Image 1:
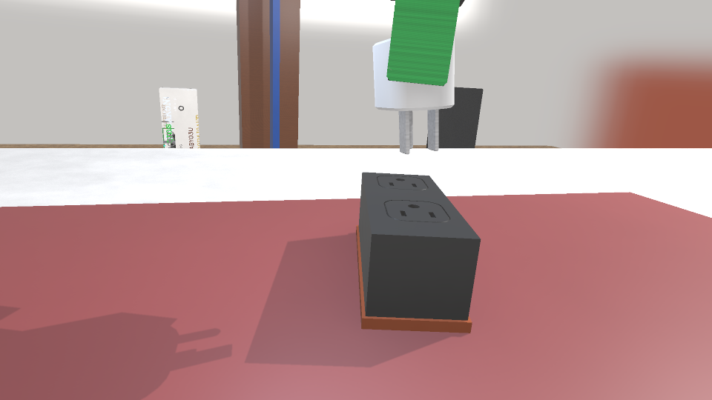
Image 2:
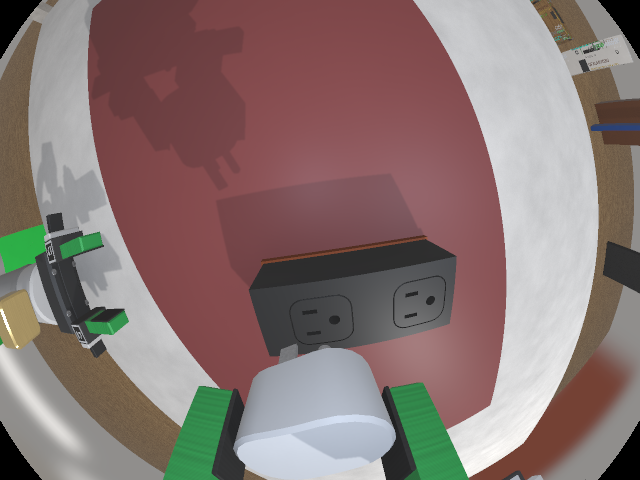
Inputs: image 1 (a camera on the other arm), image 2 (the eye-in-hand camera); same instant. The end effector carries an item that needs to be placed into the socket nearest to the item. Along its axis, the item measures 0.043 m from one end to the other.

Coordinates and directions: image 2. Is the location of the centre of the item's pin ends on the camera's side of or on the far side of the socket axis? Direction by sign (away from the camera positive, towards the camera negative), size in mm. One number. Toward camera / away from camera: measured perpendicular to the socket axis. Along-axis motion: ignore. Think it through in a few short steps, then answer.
Image 2: tip at (310, 355), socket at (322, 321)
Image 1: tip at (413, 150), socket at (415, 210)
Let g be the gap along the axis, d the offset away from image 2's camera, and s the offset to the right in image 2
s ≈ -5.7 mm
In image 2 it looks 12.4 mm out along the axis: 0.57 g + 0.82 d + 0.04 s = 12.4
In image 1 it looks 24.8 mm out along the axis: 0.95 g + 0.02 d + 0.3 s = 24.8
Solving: g = 28.0 mm, d = -4.1 mm
Answer: -4.1
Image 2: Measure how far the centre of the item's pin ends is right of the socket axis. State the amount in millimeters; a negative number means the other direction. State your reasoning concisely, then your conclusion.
Tip at (310, 355), socket at (322, 321)
Gap along the axis ≈ 27.9 mm
Pushed straight in, it lands at (310, 315)
Its miss has a component of 12.0 px left
Scale that way ≈ 2.11 px/mm
Offset = 12.0 / 2.11 = 5.7 mm
Answer: -5.7
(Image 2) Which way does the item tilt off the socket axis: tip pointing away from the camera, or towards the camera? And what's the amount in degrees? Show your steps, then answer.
If it were straight, the item would be seen about 43° from end-on
It's seen about 36° from end-on
Its back end leans 43 - 36 = 7° towards the camera, so its tip points away from the camera
Answer: away, 7 degrees
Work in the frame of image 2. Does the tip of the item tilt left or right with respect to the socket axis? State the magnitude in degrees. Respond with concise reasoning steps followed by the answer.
Tip at (310, 355)
30 mm back along its center line: (311, 417)
If it were straight, that would be at (310, 424)
The difference has a component of 2.0 px right
At about 3.78 px/mm, that's 2.0 / 3.78 = 0.5 mm
Its back end leans asin(0.5 / 30) = 1° that way, so its tip points left
Answer: left, 1 degree
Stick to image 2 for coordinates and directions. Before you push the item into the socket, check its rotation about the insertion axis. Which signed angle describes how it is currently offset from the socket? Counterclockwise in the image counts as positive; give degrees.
+17°
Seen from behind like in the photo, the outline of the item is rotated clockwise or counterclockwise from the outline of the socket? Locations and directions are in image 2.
counterclockwise
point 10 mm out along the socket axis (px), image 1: (418, 188)
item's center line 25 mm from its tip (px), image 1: (412, 88)
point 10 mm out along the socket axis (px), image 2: (323, 334)
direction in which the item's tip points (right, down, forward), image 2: [-0.05, -0.13, 0.99]
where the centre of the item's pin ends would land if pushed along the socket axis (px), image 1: (407, 213)
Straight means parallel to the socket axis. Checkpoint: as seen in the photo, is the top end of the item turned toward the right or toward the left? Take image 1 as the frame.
left
